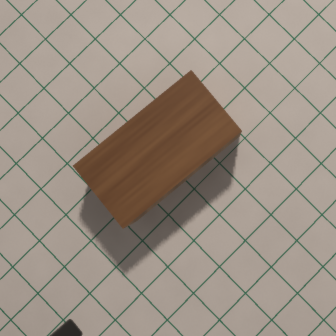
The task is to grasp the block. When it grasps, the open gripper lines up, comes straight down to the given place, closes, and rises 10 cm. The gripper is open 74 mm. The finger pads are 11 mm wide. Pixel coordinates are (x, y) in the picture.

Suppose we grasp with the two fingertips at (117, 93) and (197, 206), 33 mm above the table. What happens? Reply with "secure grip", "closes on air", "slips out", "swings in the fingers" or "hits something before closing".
closes on air
